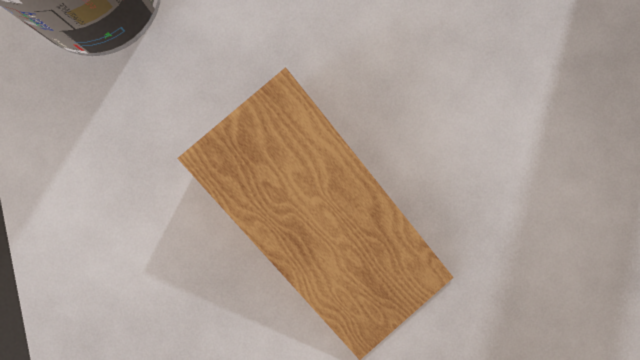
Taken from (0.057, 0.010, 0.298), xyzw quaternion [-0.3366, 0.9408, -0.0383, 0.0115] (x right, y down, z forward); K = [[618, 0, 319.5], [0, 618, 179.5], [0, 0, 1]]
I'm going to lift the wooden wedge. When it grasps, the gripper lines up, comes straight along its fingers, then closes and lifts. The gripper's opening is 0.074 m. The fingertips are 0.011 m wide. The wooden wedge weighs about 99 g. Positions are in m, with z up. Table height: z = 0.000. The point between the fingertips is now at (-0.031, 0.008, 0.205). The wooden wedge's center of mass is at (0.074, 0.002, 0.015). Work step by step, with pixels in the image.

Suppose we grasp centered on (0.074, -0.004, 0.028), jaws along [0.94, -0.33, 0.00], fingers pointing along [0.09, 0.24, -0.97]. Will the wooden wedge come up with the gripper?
Open fingertips: (263, 109) and (350, 254)
Their height above the table: 0.028 m
Way in: a finger hits the wooden wedge at (274, 82).
Answer: No.
